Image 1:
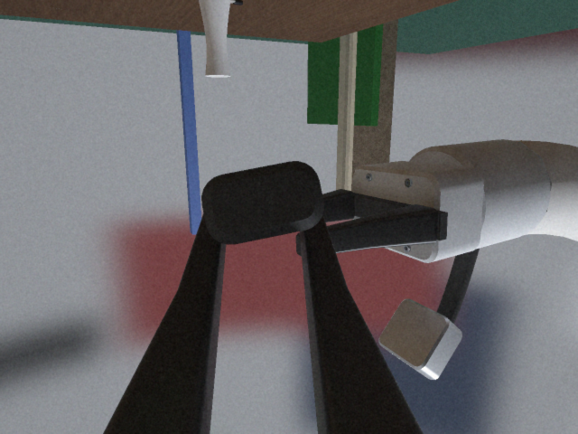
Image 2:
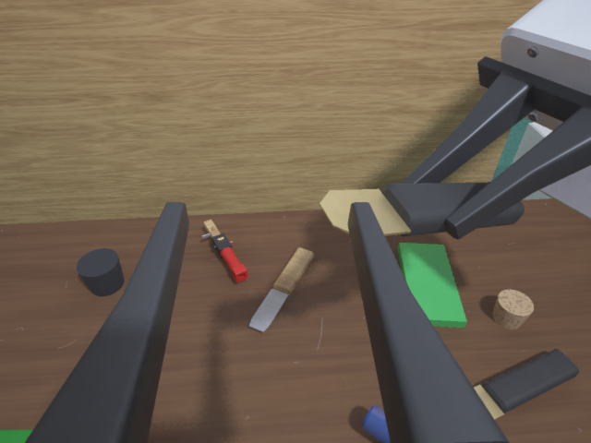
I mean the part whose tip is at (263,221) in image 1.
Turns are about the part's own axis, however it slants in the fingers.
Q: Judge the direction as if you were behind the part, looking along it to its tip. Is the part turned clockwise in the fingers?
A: No

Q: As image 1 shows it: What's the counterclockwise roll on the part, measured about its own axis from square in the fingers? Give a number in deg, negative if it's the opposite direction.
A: 11.1

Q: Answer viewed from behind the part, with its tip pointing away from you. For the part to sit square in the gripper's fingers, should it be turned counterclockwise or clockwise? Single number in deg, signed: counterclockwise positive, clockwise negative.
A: -11.1
